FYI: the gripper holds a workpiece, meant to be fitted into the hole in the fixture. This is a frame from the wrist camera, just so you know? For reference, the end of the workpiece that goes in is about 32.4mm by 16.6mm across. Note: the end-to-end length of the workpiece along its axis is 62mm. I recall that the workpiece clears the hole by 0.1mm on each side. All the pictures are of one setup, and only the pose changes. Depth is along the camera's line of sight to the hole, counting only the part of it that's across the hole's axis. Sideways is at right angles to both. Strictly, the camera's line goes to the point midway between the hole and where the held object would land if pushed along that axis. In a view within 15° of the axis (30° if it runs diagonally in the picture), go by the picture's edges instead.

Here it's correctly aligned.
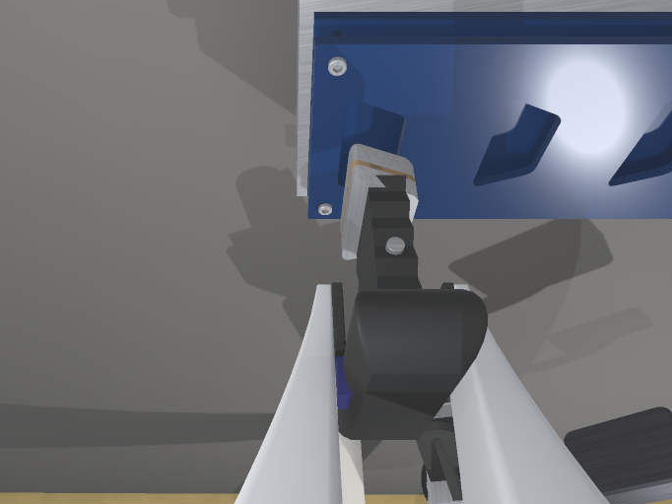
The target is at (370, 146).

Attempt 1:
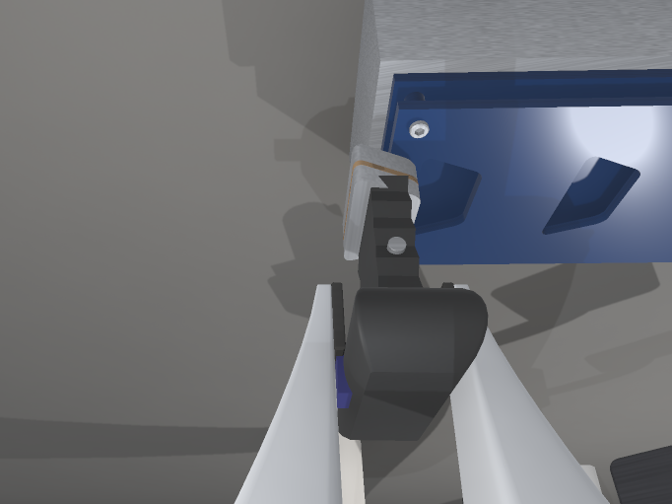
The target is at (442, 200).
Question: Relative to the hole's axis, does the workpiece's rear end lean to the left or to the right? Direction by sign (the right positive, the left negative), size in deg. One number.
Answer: -1

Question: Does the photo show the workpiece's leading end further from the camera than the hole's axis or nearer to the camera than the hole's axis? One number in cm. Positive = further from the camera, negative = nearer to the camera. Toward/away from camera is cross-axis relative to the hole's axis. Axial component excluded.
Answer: -1.09

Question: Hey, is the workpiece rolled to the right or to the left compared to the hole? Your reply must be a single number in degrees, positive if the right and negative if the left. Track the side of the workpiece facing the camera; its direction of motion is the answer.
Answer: 1

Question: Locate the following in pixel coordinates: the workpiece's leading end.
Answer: (377, 187)

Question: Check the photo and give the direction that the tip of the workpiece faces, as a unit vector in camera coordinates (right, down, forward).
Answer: [0.01, -0.85, 0.52]

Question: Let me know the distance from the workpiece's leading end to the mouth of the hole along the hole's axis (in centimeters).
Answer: 0.04 cm

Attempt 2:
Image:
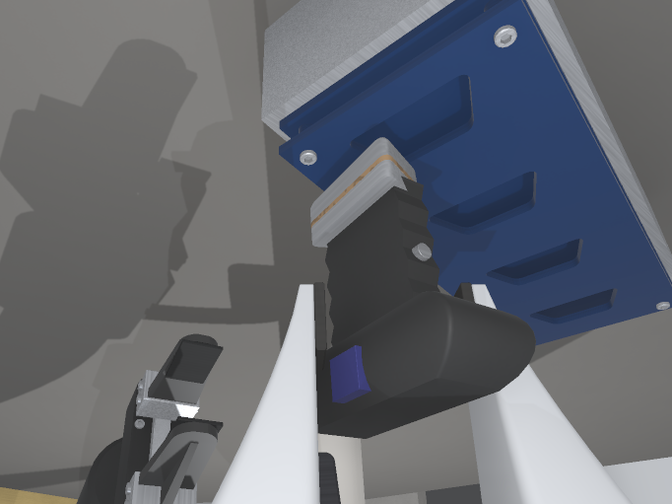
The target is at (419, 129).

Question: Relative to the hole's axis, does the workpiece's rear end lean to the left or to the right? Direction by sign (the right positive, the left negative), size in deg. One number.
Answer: 1

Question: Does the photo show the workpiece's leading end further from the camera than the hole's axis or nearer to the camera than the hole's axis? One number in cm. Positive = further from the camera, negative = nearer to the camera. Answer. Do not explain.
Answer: 0.94

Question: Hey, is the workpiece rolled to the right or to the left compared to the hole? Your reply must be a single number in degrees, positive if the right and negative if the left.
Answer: -18

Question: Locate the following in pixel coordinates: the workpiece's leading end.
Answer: (366, 182)

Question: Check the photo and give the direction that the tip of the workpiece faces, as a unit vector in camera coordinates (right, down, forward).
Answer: [-0.03, -0.88, 0.47]

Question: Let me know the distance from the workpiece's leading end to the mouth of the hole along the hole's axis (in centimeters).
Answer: 0.59 cm

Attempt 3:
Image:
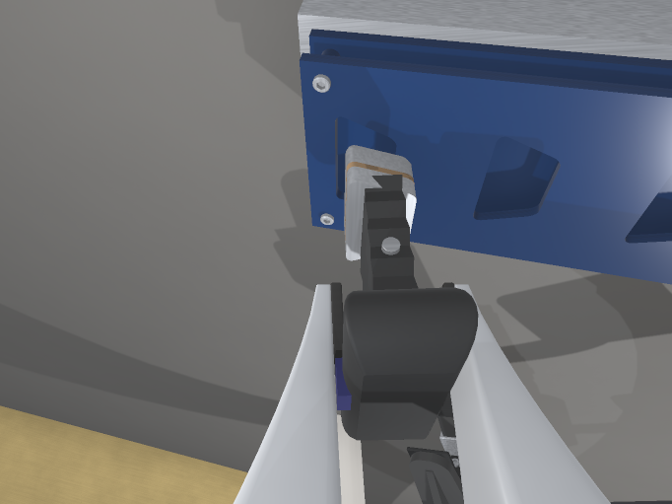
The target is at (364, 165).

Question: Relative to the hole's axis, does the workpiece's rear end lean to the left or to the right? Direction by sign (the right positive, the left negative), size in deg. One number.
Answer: 15

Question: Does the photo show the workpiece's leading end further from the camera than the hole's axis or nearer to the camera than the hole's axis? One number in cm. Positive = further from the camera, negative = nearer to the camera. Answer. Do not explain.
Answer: -0.43

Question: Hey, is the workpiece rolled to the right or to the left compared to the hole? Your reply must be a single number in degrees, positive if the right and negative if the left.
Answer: 1

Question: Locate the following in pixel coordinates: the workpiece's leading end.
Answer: (375, 186)

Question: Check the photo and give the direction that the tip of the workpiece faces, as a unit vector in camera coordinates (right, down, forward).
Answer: [0.00, -0.86, 0.51]

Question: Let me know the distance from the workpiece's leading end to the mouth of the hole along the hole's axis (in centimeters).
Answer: 1.06 cm

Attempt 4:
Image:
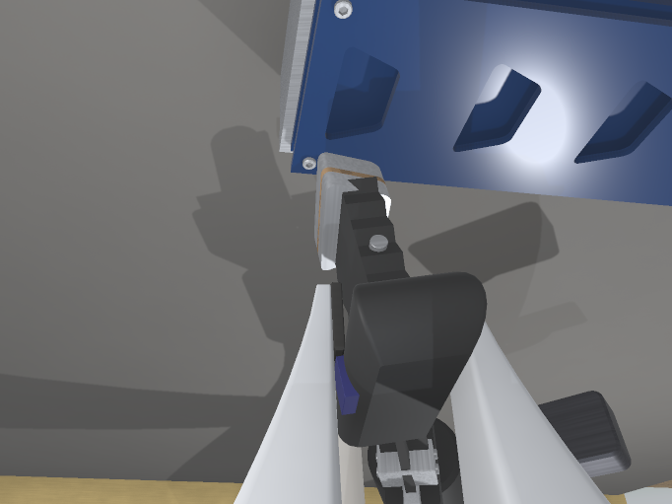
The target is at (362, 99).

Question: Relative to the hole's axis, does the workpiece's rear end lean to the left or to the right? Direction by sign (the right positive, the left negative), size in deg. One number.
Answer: 9

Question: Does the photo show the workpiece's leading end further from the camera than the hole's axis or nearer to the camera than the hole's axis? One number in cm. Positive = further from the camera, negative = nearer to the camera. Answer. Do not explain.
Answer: 0.57

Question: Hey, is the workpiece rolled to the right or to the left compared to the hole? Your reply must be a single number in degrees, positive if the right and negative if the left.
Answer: -7

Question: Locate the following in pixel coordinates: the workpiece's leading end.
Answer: (344, 194)

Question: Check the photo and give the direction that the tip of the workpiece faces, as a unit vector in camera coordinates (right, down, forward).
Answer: [-0.15, -0.81, 0.57]

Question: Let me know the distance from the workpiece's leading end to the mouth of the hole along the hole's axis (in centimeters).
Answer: 2.96 cm

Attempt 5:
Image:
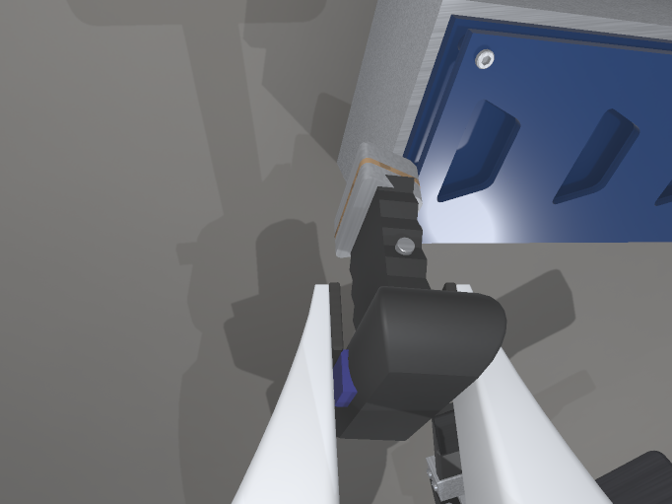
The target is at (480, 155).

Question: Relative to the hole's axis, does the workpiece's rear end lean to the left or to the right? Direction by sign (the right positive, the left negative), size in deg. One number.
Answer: -18

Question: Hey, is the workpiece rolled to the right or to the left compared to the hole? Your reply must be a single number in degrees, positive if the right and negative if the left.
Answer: -3

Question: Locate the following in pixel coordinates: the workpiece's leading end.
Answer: (375, 186)

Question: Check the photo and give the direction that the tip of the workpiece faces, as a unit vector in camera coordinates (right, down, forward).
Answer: [0.00, -0.86, 0.51]

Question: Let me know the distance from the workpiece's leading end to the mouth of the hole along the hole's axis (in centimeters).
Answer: 0.73 cm

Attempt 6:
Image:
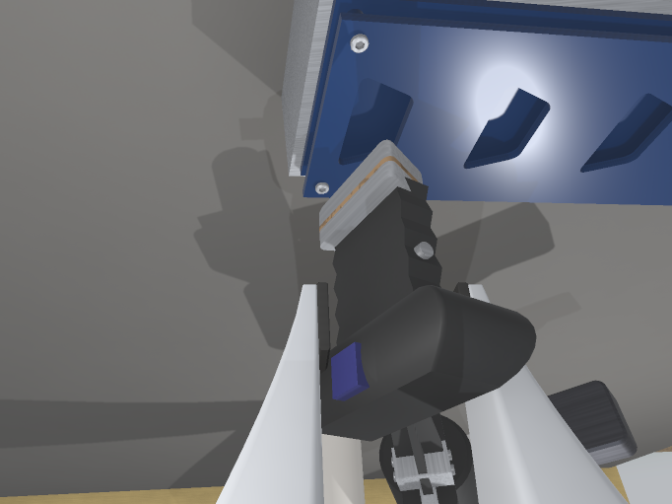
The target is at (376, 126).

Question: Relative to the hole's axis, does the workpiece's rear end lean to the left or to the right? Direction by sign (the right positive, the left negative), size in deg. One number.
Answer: -4

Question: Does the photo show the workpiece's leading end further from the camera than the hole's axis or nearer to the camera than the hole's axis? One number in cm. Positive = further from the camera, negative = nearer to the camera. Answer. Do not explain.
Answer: -0.20

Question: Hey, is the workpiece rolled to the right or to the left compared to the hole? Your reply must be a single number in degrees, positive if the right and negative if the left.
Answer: 21

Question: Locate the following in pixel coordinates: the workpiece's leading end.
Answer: (373, 186)

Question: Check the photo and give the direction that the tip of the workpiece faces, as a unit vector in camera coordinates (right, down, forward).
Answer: [0.00, -0.86, 0.51]

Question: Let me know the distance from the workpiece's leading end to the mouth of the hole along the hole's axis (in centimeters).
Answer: 2.32 cm

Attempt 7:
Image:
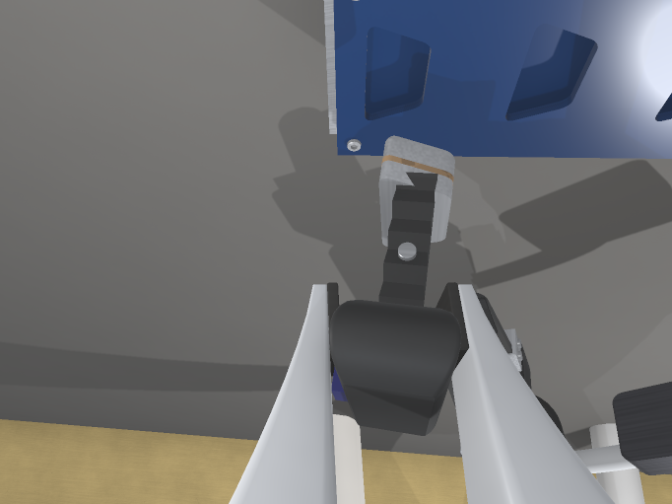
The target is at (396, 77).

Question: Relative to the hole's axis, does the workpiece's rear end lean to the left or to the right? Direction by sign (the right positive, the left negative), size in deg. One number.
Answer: -6

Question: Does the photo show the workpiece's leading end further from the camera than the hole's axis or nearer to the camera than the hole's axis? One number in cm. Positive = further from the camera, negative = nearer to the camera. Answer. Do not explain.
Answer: 0.45

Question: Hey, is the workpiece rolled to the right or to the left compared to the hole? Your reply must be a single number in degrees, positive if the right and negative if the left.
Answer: -4

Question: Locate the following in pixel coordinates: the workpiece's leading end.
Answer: (419, 175)

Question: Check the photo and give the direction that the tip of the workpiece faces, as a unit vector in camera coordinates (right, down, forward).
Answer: [0.19, -0.91, 0.37]

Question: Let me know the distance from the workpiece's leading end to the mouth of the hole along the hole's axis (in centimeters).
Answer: 3.10 cm
